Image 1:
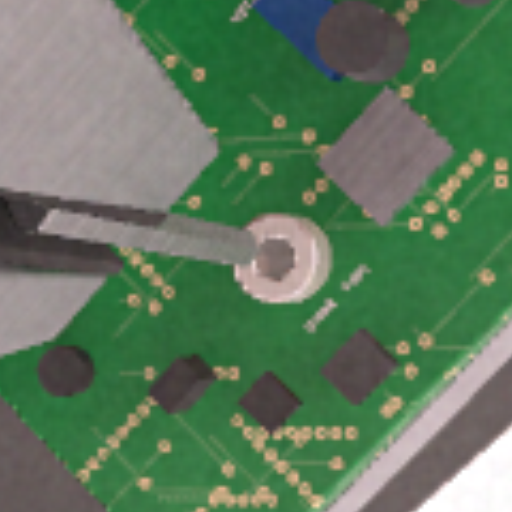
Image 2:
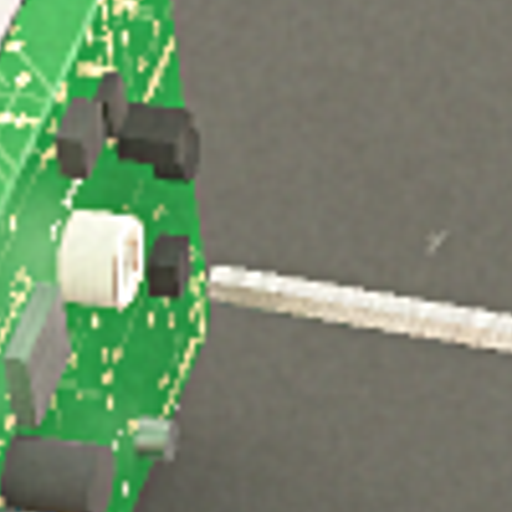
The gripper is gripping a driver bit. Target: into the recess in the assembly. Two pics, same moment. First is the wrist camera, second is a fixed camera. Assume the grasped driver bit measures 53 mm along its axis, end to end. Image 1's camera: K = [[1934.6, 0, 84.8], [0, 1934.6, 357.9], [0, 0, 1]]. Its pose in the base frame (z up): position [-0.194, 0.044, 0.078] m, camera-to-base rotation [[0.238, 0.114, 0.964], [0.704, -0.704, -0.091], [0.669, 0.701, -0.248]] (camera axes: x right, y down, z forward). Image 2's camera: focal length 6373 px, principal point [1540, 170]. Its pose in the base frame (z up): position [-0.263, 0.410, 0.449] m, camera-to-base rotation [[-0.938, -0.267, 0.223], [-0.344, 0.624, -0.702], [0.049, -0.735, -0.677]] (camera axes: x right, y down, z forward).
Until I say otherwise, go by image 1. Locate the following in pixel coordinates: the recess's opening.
[273, 257]

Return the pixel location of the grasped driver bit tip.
[241, 248]

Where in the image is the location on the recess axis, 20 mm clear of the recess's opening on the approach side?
[205, 255]

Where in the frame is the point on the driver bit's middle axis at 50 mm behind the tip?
[43, 209]

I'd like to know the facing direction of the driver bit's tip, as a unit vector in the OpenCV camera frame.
[0.35, 0.00, 0.94]

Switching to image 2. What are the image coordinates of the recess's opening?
[130, 263]

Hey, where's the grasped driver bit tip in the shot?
[211, 282]

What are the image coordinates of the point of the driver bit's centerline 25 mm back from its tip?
[471, 327]

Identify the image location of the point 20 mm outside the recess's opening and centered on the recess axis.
[342, 291]

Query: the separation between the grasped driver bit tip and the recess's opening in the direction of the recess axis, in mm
7.6 mm

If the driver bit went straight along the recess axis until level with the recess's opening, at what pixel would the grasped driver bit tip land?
[131, 272]

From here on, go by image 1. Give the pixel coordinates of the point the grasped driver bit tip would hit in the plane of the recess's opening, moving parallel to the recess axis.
[265, 249]

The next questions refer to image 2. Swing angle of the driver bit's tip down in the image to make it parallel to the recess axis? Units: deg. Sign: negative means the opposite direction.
+2.1

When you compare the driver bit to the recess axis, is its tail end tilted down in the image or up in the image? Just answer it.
down

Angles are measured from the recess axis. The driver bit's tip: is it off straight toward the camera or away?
Away, by 2.2°.

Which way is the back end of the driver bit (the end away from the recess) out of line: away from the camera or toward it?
Toward it

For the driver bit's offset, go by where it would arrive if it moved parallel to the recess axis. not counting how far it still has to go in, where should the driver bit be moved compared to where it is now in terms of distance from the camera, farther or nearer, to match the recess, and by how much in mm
nearer, 0.7 mm

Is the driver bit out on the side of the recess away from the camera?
Yes

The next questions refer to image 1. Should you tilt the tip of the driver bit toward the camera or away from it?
toward

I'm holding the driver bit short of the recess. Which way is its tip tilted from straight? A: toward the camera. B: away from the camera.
B
